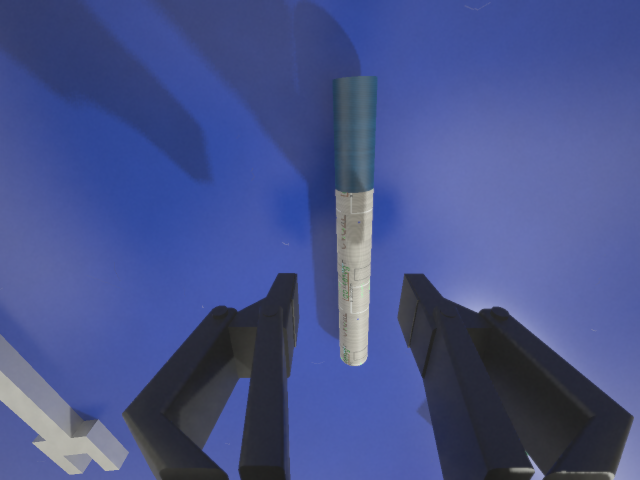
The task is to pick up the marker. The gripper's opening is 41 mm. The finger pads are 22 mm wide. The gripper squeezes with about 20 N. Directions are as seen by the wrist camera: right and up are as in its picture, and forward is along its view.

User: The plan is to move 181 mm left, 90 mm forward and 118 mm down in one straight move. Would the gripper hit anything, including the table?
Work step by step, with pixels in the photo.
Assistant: Path of the gripper's tip: (349, 296) to (89, 431)
Height above the table: 34 mm to 6 mm
After 210 mm, a finger hits the wrench at (68, 435).
Answer: Yes

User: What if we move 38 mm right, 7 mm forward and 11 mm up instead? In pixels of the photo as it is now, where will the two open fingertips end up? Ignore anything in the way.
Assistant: (387, 266) and (483, 266)

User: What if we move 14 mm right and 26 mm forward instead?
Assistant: (330, 285) and (412, 285)

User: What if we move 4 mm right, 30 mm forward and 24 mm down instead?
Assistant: (310, 330) and (390, 330)
